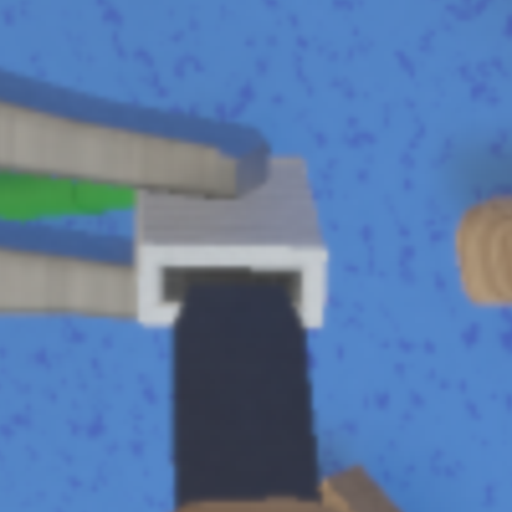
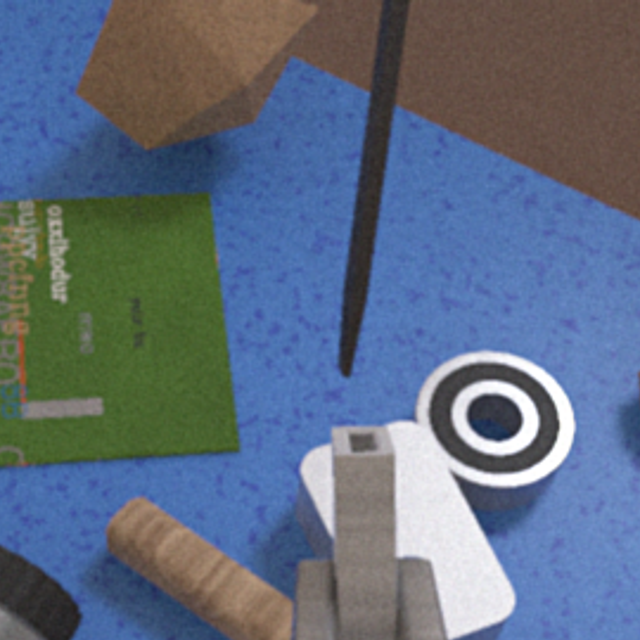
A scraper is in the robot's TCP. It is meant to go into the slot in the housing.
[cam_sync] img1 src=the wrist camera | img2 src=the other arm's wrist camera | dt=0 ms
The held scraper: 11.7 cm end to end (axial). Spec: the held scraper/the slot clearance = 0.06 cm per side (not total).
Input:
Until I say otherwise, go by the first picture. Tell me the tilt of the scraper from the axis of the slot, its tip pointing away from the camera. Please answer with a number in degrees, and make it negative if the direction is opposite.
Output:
-9
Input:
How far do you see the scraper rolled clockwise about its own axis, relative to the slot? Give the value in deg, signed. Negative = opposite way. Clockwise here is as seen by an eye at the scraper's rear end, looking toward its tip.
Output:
-3
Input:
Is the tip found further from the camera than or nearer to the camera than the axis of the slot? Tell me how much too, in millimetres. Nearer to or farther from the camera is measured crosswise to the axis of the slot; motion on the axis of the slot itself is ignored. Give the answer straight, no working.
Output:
1.9 mm nearer
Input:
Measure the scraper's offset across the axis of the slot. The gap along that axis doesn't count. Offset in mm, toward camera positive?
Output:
1.9 mm
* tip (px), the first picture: [235, 289]
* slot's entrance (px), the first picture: [232, 286]
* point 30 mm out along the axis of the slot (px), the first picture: [248, 406]
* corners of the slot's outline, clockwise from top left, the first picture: [162, 267], [303, 269], [301, 304], [161, 302]
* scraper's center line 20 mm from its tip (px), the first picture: [242, 409]
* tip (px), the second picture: [343, 371]
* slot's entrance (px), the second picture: [362, 440]
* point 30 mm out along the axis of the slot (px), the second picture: [359, 151]
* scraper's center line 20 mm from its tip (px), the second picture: [370, 178]
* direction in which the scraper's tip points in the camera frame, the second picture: [-0.13, 0.94, 0.31]
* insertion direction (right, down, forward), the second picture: [0.03, 0.95, 0.30]
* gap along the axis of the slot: 7.5 mm
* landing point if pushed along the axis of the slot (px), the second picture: [344, 440]
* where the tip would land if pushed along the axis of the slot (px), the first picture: [231, 262]
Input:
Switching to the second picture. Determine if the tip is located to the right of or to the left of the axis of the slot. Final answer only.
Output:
left
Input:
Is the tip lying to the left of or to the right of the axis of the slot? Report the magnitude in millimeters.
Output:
1.9 mm left
